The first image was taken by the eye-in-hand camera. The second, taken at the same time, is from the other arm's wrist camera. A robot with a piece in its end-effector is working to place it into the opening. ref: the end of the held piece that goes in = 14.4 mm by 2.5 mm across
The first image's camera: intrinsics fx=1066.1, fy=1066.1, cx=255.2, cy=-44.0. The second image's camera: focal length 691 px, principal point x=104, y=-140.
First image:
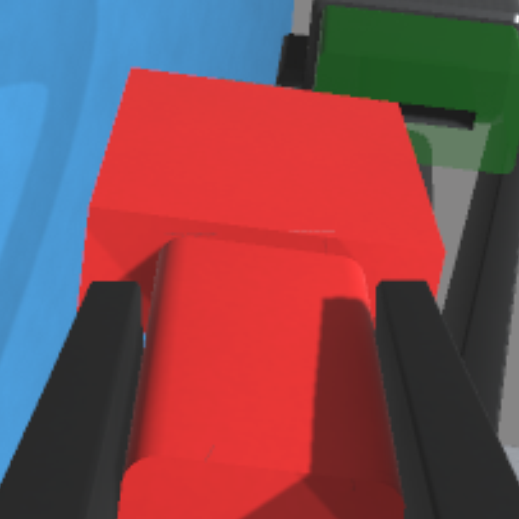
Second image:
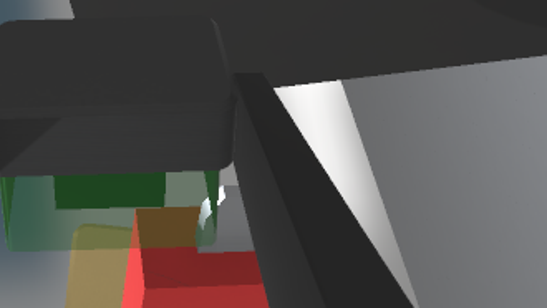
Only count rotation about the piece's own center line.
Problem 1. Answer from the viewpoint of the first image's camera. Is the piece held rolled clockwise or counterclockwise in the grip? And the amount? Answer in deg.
clockwise, 9 degrees

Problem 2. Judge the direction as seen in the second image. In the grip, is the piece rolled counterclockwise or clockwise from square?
counterclockwise

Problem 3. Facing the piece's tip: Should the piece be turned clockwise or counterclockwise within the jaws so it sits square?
clockwise
